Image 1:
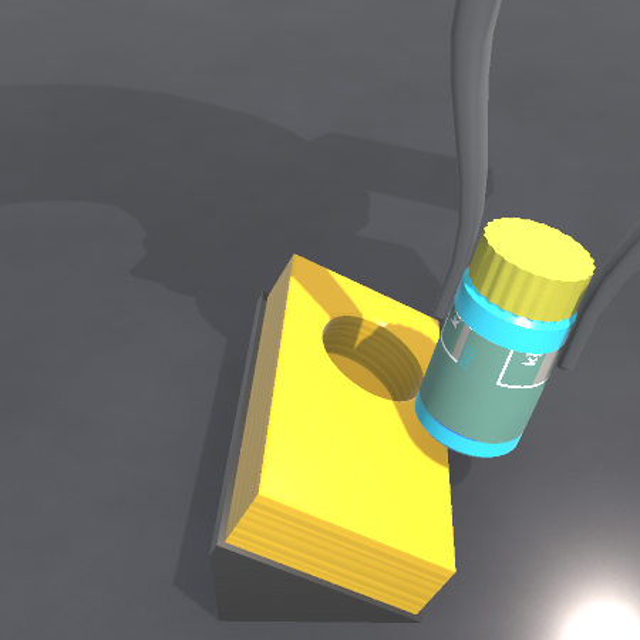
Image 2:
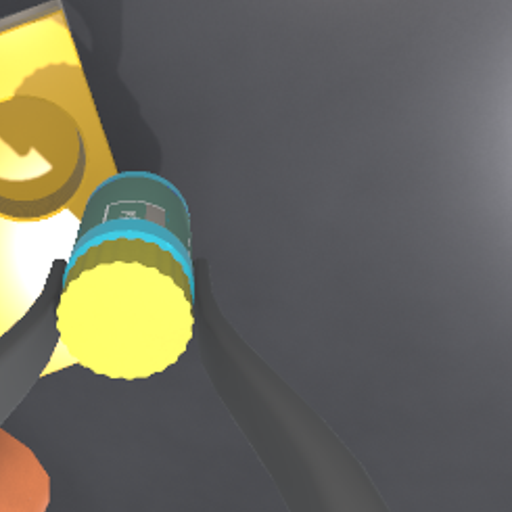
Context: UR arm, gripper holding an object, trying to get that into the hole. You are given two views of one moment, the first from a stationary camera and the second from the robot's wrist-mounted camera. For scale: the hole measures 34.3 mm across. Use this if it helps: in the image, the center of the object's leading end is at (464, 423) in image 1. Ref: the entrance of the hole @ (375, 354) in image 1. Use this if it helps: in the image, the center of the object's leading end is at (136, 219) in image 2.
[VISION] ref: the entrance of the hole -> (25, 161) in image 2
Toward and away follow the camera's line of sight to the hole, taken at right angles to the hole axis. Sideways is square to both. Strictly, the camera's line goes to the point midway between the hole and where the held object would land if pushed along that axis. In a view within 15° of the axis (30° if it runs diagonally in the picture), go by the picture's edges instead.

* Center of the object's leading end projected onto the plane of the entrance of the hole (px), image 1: (448, 443)
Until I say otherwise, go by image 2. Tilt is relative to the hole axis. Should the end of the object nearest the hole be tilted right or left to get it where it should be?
left
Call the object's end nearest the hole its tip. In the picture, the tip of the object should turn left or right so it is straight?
left
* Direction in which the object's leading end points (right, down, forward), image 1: [-0.26, 0.82, 0.51]
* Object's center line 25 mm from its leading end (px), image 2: (132, 256)
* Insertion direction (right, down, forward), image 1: [-0.48, 0.72, 0.50]
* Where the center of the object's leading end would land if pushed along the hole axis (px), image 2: (131, 210)
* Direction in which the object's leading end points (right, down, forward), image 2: [0.06, -0.49, 0.87]
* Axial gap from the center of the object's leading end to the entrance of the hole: 8.5 mm
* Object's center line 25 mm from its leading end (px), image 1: (495, 352)
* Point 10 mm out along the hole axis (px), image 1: (392, 331)
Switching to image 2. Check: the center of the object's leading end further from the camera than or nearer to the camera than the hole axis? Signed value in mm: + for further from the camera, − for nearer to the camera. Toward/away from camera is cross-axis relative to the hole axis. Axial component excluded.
24.9
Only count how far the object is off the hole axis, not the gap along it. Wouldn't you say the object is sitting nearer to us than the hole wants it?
No
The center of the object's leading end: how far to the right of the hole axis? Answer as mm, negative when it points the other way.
23.7
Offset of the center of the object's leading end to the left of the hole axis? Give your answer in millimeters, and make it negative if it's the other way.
-23.7
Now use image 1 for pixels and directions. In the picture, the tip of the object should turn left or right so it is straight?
left
